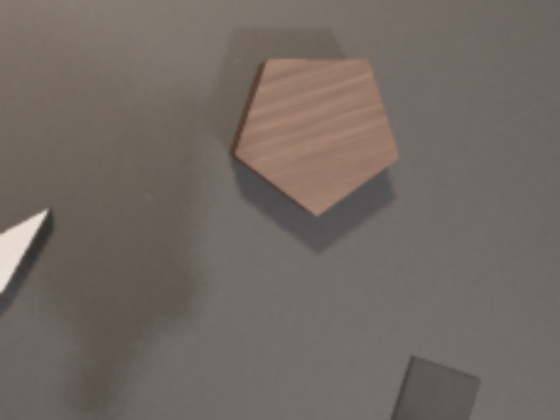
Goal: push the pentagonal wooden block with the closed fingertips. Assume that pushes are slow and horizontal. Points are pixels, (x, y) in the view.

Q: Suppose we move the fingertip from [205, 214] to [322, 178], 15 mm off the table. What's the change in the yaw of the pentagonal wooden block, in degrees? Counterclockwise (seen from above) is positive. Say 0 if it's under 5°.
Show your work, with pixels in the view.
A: In the view, it goes mostly right.
The center of mass is at [310, 129].
The push's line passes below the center of mass.
Pushing right, below the center of mass, turns it counterclockwise.
Answer: 18
